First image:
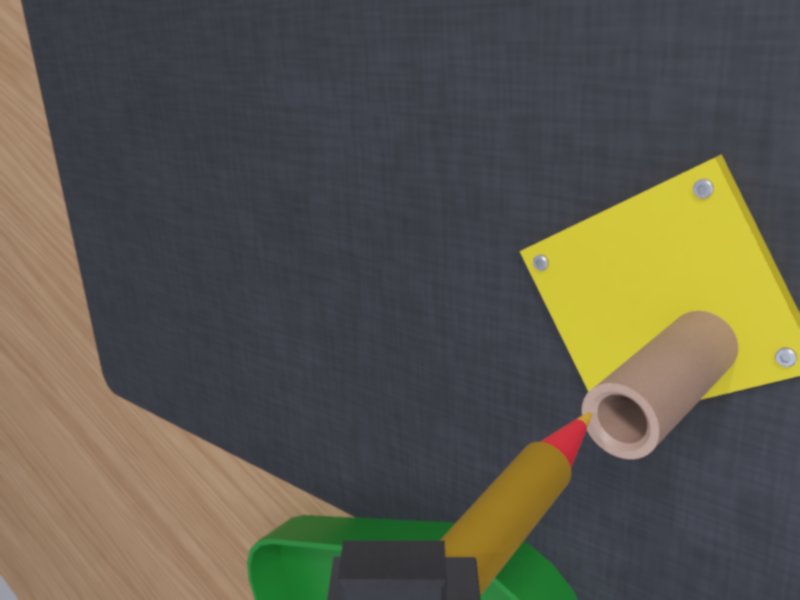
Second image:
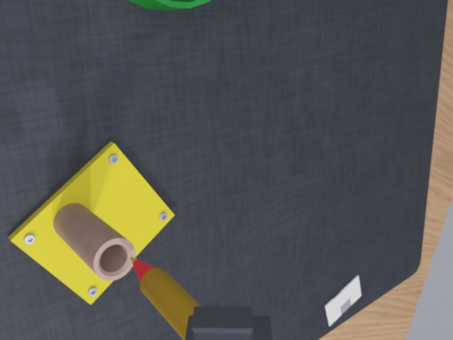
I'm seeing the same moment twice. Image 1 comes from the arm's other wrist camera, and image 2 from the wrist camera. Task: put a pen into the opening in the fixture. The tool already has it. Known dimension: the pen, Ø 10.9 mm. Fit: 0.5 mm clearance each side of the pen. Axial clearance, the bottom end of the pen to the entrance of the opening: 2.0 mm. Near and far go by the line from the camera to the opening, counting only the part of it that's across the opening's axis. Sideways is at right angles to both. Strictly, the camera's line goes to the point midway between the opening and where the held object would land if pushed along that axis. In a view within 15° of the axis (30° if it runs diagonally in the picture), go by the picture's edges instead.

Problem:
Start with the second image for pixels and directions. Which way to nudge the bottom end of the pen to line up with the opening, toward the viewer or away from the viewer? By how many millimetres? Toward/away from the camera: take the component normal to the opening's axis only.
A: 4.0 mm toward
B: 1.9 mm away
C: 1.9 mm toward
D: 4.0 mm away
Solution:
A
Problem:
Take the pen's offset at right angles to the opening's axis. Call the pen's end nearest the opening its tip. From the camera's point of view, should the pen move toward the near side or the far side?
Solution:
Toward the near side.
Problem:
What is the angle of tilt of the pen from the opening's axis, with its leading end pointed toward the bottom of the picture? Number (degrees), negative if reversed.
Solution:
-4
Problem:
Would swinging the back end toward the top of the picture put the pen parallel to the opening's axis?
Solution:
yes
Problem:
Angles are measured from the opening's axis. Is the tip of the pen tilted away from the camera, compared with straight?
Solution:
Yes
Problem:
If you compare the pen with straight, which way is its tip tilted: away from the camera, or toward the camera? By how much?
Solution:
Away from the camera, 4 degrees
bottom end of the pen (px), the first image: [590, 413]
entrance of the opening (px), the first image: [619, 421]
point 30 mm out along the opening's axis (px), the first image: [548, 487]
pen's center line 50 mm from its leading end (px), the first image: [476, 547]
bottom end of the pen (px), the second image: [131, 257]
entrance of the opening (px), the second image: [115, 259]
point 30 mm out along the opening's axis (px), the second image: [152, 292]
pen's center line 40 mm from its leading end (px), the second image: [175, 304]
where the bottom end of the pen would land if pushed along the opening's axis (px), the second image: [129, 256]
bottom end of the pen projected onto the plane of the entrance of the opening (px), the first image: [594, 410]
